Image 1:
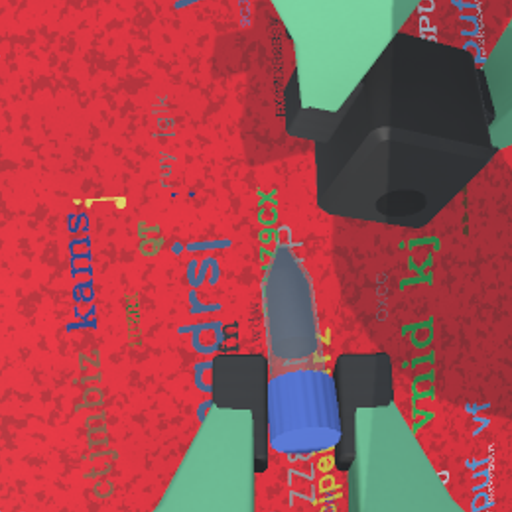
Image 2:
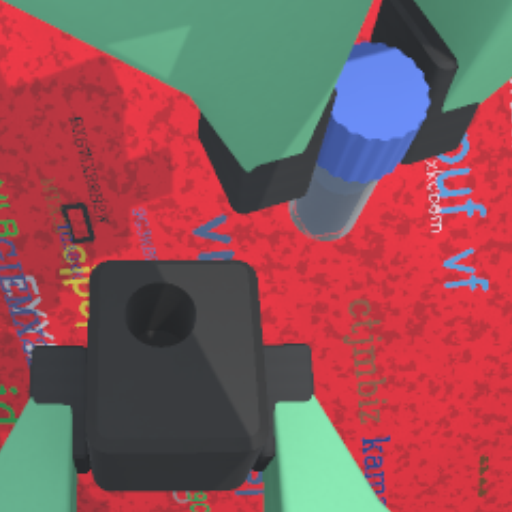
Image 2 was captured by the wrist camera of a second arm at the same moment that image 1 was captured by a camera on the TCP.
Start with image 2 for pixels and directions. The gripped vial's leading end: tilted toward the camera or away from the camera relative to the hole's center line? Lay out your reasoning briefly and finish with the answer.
Leading end at [313, 231]
30 mm back along its center line: [364, 115]
If it were straight, that would be at [366, 72]
The difference has a component of 39.2 px toward the camera
At about 7.74 px/mm, that's 39.2 / 7.74 = 5.1 mm
Its rear end leans asin(5.1 / 30) = 10° that way, so its leading end points away from the camera
Answer: Away
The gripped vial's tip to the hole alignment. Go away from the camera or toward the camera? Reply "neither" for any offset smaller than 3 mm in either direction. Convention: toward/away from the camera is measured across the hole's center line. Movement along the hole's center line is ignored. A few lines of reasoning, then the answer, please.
Image 2: leading end at [313, 231], hole at [160, 314]
Image 1: leading end at [282, 246], hole at [401, 203]
Let g be the gap along the axis, d the offset away from image 2's camera, and s the offset to the right in image 2
s ≈ 16.4 mm
In image 2 it looks 11.6 mm out along the axis: 0.43 g + 0.89 d - 0.16 s = 11.6
In image 1 it looks 4.9 mm out along the axis: 0.87 g + 0.35 d - 0.36 s = 4.9
Solving: g = 7.4 mm, d = 12.4 mm
Answer: Toward
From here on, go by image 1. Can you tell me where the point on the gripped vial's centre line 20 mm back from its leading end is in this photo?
[295, 351]
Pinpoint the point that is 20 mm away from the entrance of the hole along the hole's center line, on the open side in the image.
[412, 311]
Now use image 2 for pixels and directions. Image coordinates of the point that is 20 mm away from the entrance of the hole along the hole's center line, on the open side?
[166, 234]
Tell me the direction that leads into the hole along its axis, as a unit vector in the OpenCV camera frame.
[0.00, 0.59, 0.81]
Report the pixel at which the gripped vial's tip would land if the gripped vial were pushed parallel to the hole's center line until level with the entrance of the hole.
[303, 259]
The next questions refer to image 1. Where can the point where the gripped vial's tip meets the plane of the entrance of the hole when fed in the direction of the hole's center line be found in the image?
[281, 208]
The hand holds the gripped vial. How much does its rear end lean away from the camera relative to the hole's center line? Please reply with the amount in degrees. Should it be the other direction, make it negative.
-8
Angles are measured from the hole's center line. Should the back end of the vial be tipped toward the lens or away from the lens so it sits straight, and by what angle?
Away from the lens, 8°
